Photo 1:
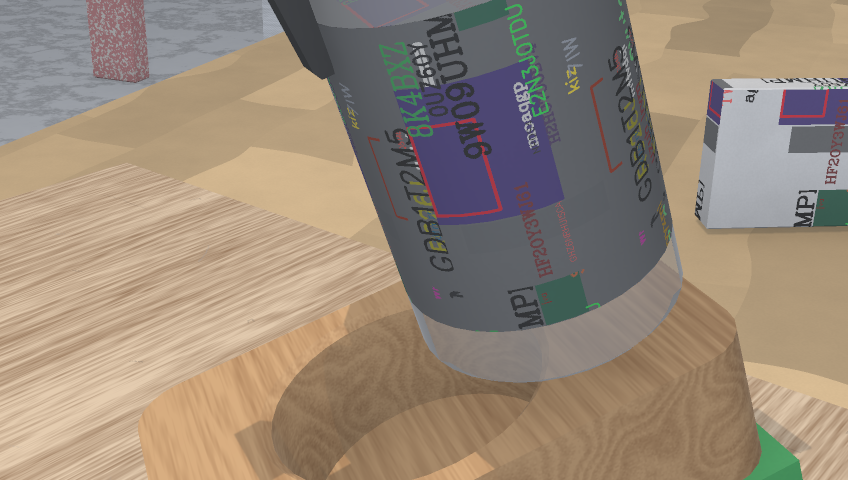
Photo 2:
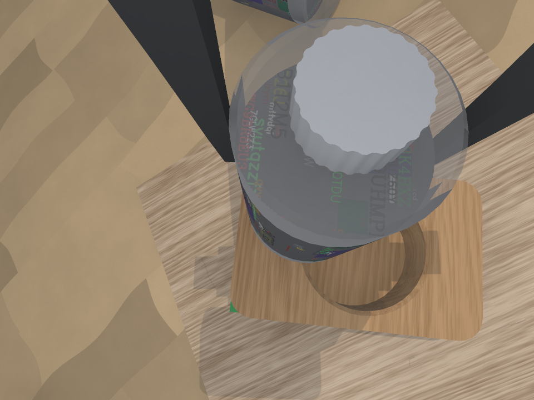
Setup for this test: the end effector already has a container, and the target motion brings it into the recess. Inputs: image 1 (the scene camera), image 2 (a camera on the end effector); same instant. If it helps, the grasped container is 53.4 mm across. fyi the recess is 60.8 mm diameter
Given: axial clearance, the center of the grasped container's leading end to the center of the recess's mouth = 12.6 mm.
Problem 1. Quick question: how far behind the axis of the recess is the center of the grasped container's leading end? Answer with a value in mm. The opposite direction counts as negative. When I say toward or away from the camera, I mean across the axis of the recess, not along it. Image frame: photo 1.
-8.7
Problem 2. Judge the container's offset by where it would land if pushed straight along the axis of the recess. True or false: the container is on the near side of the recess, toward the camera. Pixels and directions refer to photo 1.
True
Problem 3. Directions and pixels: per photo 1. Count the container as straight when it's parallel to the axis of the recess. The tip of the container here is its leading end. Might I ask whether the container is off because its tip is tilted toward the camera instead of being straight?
No
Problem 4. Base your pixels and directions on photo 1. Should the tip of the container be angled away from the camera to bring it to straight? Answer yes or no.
no
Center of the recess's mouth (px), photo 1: (401, 380)
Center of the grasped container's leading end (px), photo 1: (550, 300)
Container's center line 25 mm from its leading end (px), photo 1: (520, 196)
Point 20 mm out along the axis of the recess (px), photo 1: (372, 305)
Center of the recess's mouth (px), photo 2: (365, 247)
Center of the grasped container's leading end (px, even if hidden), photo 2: (305, 205)
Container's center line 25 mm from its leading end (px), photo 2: (312, 192)
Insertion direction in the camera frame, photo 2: [0.00, 0.19, 0.98]
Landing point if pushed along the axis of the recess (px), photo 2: (302, 209)
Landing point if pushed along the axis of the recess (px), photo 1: (565, 349)
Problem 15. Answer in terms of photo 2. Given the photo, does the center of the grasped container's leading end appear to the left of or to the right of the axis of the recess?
Left
